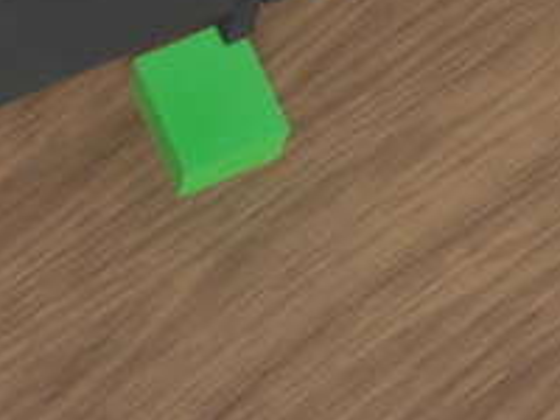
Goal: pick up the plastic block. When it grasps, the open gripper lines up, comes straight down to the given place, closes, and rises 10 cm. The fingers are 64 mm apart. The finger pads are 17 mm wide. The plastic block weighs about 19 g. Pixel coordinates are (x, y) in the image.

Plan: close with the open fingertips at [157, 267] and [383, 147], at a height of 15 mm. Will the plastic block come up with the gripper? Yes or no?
No
